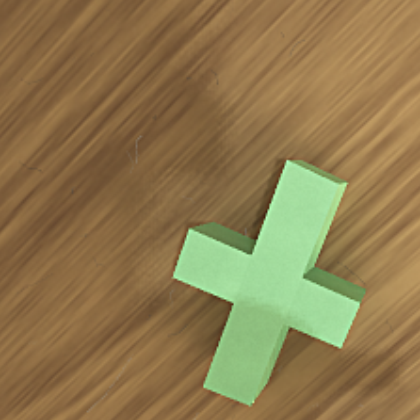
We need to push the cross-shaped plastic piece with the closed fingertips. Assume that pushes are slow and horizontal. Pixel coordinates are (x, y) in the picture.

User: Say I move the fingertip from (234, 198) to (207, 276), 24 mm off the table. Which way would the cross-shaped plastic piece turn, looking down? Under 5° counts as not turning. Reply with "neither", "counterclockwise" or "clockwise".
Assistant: counterclockwise
